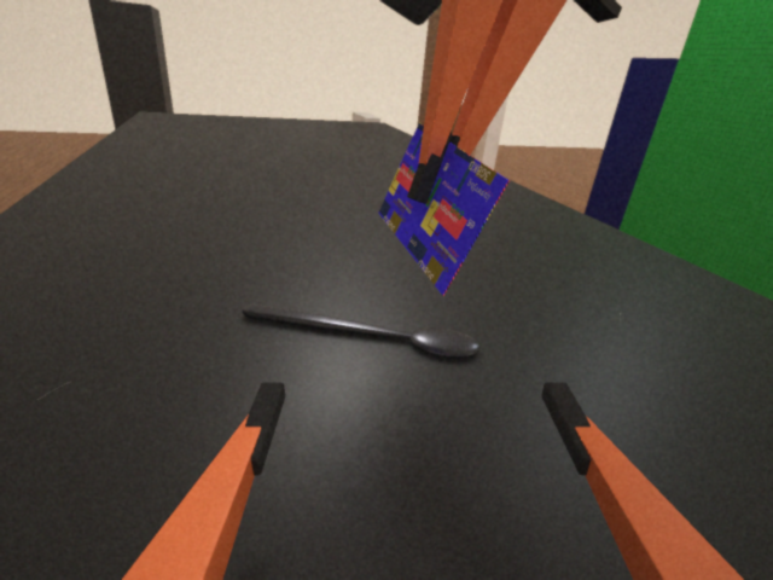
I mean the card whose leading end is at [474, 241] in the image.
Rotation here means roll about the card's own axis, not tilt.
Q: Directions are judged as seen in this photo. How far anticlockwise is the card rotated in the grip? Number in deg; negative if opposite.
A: 3

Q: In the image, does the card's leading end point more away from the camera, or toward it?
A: toward
